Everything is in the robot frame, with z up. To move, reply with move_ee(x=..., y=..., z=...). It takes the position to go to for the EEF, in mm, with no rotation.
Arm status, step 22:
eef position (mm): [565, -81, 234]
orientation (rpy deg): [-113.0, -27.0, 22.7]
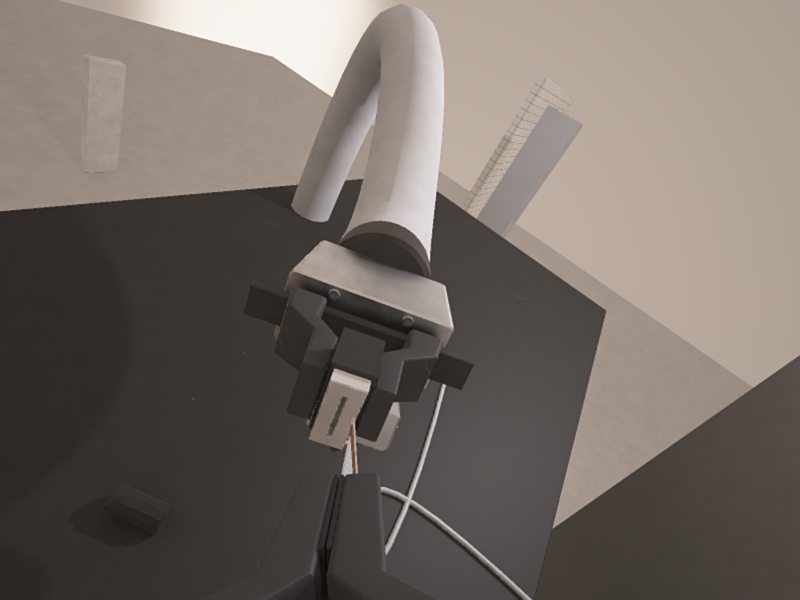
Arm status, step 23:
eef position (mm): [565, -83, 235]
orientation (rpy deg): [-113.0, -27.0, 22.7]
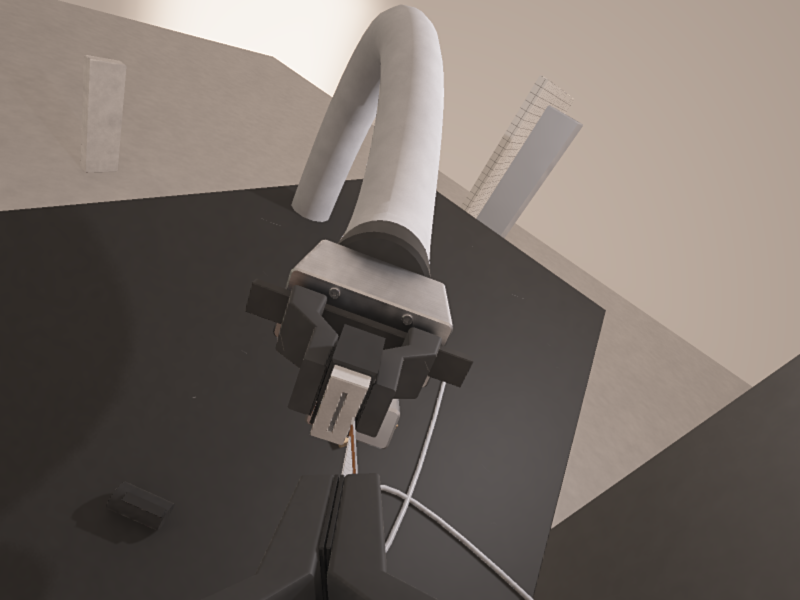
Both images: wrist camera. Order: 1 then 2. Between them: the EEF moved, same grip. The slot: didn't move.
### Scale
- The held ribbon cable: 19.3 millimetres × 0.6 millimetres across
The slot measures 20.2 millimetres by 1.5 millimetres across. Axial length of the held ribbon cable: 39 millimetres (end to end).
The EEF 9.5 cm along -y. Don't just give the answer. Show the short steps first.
Now at [565, -83, 235]
Move by [0, -95, 0]
x: 565 + 0 = 565
y: -83 - 95 = -178
z: 235 + 0 = 235
So: move_ee(x=565, y=-178, z=235)
